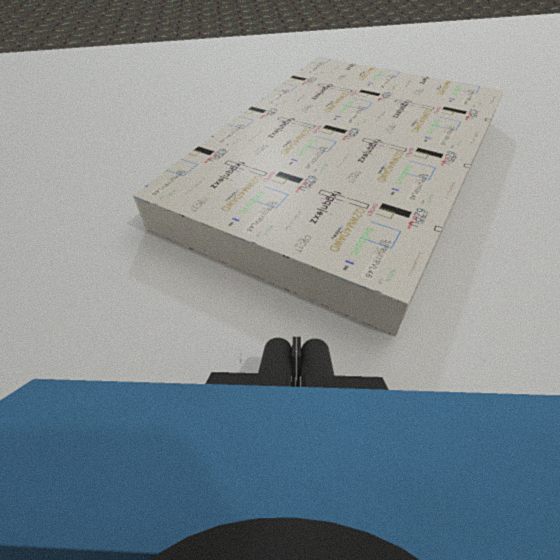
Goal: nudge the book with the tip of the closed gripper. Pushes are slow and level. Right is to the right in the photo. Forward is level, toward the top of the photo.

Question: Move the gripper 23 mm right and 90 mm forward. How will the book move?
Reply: It slides along with almost no turn.

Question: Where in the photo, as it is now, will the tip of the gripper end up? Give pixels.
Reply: [334, 203]

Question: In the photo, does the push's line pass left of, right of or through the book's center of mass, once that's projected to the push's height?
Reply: Through it

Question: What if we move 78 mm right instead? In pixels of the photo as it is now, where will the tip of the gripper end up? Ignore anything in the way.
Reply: [502, 348]

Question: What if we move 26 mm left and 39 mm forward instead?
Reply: [236, 276]
